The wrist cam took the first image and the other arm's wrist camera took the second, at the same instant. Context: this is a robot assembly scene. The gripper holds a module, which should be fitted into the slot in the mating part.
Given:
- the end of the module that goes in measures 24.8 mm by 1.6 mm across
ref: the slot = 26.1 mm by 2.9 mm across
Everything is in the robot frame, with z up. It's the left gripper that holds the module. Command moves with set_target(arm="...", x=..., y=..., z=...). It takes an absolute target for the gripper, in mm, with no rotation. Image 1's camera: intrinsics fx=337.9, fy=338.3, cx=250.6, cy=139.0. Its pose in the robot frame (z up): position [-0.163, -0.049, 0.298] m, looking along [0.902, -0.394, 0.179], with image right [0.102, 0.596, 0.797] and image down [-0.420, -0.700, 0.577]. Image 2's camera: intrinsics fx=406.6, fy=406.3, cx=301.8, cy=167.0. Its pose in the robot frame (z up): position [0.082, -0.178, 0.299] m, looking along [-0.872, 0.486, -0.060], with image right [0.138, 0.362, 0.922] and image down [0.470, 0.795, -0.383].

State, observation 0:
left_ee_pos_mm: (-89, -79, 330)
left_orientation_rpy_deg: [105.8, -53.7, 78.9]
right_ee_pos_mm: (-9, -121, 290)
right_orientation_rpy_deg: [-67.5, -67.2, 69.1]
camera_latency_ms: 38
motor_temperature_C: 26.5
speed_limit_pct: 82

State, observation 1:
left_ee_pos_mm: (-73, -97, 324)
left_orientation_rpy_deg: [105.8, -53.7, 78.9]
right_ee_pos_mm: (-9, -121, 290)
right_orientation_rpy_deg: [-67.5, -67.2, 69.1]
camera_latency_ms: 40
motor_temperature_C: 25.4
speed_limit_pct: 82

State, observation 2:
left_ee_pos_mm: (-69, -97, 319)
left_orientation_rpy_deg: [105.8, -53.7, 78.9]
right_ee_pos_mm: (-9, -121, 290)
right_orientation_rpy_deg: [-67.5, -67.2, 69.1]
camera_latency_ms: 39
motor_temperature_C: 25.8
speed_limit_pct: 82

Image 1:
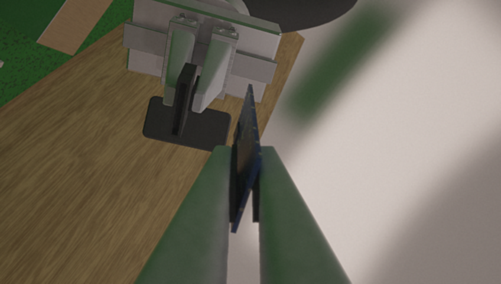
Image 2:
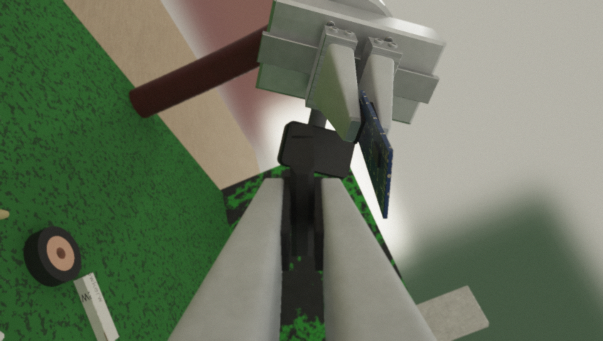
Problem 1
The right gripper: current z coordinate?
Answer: 290 mm
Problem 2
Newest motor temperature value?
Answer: 25.8 C
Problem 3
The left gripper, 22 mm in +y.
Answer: set_target(arm="left", x=-69, y=-75, z=319)
